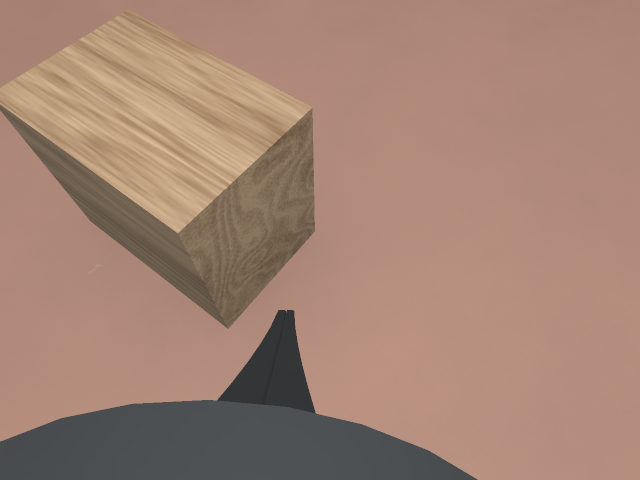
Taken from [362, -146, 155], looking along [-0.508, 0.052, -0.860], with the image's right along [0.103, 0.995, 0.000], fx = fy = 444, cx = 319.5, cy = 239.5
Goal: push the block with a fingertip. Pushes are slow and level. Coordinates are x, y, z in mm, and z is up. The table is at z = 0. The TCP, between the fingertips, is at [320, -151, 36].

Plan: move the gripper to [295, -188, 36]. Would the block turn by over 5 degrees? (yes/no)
yes

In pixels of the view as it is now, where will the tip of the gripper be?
[157, 260]
